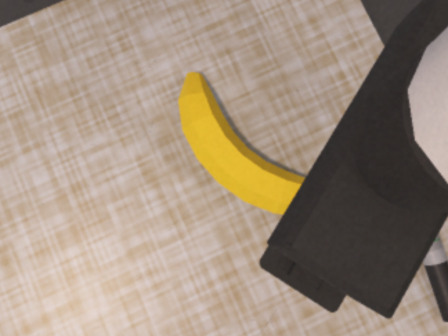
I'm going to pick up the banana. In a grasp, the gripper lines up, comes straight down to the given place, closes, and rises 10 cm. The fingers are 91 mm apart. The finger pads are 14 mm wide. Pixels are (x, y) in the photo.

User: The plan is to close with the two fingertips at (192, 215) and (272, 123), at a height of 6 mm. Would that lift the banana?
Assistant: Yes.
